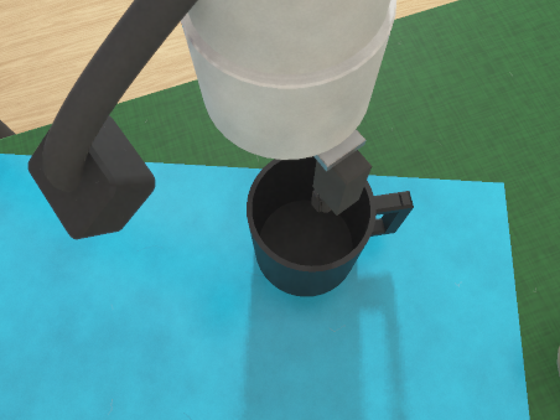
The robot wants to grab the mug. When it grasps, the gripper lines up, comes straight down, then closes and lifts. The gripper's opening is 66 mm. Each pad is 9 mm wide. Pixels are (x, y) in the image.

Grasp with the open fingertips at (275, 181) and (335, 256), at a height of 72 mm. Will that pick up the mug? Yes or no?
No
